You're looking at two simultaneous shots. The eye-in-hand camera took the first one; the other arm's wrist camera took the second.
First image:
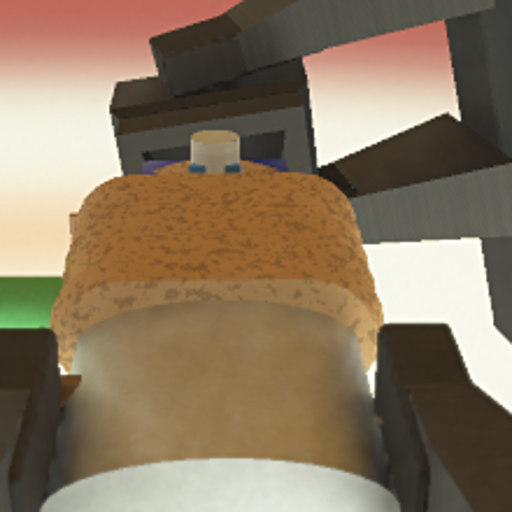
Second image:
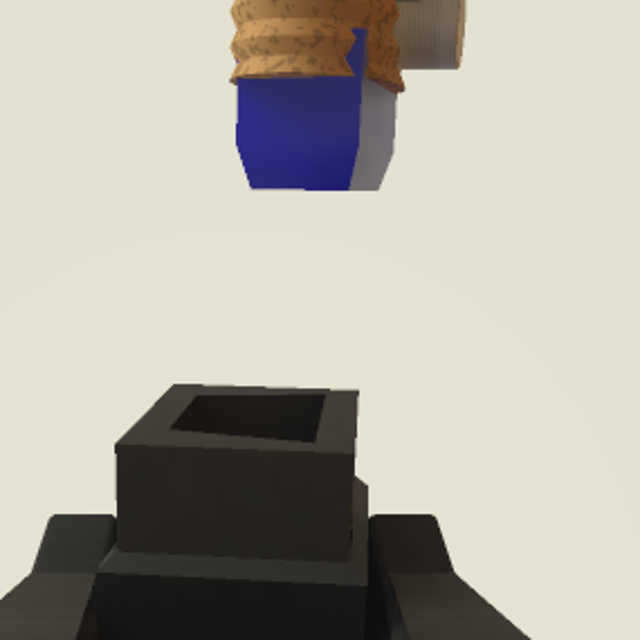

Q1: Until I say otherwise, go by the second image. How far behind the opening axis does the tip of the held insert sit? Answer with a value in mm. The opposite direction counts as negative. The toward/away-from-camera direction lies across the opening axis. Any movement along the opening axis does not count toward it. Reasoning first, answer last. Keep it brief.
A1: The second image: leading end at [316, 190], opening at [251, 413]
The first image: leading end at [215, 188], opening at [219, 179]
Let g be the gap along the axis, d the offset away from the second image's camera, and s the offset to the right in the second image
s ≈ 4.8 mm
In the second image it looks 17.9 mm out along the axis: 0.98 g + 0.19 d = 17.9
In the first image it looks -0.6 mm across the axis (right is positive): -0.98 d - 0.2 s = -0.6
Solving: g = 18.3 mm, d = -0.4 mm
=> -0.4

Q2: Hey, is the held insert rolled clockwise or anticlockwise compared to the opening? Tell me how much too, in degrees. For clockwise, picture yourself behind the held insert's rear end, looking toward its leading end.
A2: clockwise, 8°

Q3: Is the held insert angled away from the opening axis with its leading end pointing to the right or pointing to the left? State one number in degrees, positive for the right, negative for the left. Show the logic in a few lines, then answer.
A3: Leading end at [316, 190]
10 mm back along its center line: [321, 52]
If it were straight, that would be at [321, 52]
The difference has a component of 0.1 px to the left
At about 12.84 px/mm, that's 0.1 / 12.84 = 0.0 mm
Its rear end leans asin(0.0 / 10) = 0° that way
=> 0

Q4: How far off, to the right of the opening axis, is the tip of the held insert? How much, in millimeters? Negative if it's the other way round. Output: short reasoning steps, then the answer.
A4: Leading end at [316, 190], opening at [251, 413]
Gap along the axis ≈ 18.3 mm
Pushed straight in, it lands at [307, 415]
Its miss has a component of 55.5 px to the right
Scale that way ≈ 11.46 px/mm
Offset = 55.5 / 11.46 = 4.8 mm
=> 4.8
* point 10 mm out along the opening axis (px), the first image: [219, 201]
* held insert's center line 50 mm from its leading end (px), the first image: [217, 348]
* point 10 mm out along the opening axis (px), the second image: [254, 294]
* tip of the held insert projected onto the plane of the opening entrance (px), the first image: [214, 148]
